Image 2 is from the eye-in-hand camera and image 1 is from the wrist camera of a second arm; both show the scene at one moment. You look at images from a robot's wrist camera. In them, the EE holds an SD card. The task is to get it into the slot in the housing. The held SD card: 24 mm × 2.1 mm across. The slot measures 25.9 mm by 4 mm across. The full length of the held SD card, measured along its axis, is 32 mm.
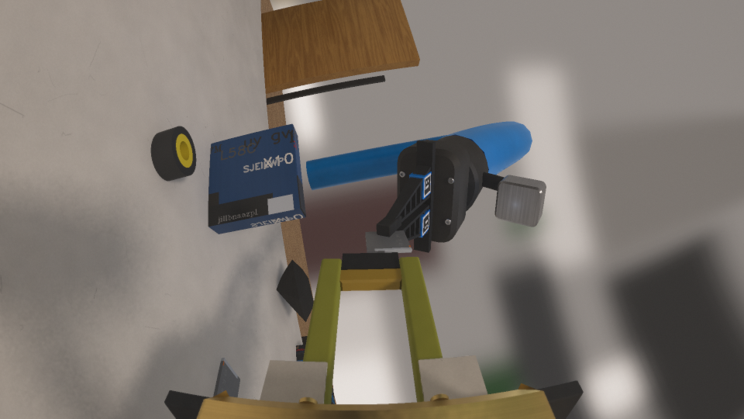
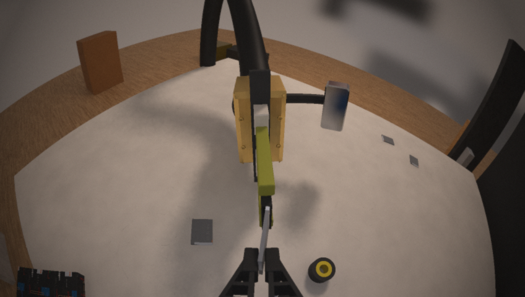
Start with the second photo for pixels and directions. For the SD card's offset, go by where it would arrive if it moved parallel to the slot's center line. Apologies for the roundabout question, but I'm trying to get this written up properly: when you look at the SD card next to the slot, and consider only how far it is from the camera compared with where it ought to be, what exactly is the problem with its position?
It's too close to the camera
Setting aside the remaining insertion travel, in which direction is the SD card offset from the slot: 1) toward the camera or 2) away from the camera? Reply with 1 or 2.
1
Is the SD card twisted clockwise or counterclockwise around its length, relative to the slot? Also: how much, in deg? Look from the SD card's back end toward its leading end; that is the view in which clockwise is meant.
0°
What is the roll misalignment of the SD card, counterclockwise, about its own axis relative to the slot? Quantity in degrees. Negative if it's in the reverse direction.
0
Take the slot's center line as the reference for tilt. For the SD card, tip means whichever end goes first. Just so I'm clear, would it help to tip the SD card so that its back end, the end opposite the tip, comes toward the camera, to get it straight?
Yes
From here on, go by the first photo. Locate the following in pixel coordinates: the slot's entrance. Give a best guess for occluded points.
(370, 258)
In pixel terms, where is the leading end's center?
(389, 251)
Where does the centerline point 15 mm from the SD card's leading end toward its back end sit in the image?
(387, 242)
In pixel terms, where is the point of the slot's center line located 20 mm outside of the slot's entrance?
(369, 239)
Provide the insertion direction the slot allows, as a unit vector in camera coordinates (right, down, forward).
[0.02, 0.42, -0.91]
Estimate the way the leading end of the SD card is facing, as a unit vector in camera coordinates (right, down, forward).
[0.05, 0.25, -0.97]
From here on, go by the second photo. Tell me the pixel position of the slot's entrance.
(266, 218)
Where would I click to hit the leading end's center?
(267, 217)
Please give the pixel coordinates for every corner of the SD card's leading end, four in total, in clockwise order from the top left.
(265, 206), (269, 206), (269, 227), (265, 226)
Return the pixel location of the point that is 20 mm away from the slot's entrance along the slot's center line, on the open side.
(268, 246)
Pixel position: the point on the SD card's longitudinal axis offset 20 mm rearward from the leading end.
(263, 248)
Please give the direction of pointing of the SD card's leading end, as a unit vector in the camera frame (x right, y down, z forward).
[0.13, -0.63, 0.76]
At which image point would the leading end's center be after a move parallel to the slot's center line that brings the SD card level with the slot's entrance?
(267, 209)
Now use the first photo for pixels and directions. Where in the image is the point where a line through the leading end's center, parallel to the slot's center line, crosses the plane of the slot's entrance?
(390, 257)
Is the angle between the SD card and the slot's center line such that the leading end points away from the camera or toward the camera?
toward
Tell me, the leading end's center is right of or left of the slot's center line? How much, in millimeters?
10 mm right
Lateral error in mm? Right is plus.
10 mm
